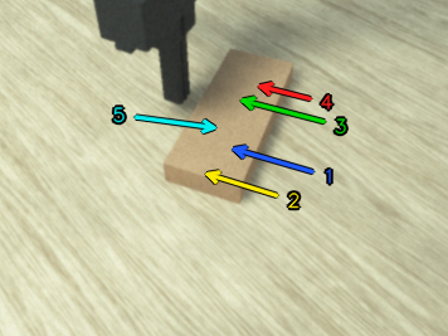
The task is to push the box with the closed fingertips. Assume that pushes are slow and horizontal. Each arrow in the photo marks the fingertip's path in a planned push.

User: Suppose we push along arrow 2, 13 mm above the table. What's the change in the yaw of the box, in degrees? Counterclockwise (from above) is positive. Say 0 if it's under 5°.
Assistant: -22
